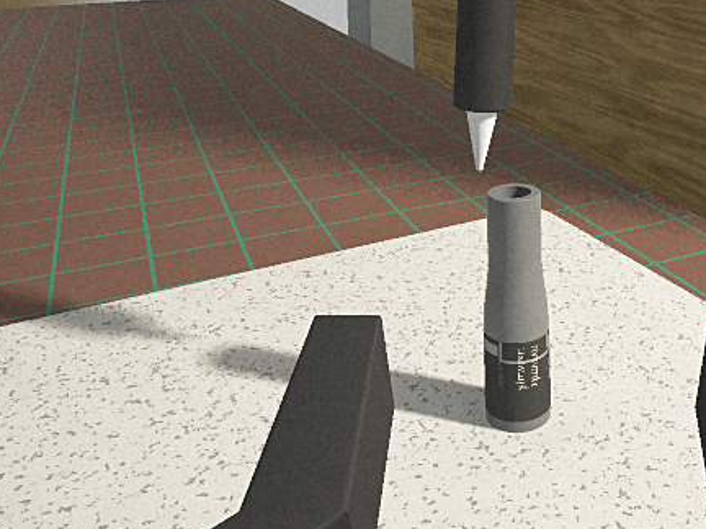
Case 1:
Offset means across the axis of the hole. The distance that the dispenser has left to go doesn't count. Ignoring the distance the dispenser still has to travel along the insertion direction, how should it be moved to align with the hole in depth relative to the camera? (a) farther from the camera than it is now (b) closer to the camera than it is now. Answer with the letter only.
b
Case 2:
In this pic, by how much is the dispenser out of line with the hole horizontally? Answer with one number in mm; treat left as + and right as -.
+12.1 mm
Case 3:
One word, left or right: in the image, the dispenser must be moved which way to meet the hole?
right
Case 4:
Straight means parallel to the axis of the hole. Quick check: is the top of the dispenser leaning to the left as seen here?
No.
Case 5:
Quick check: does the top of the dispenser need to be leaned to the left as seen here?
Yes.
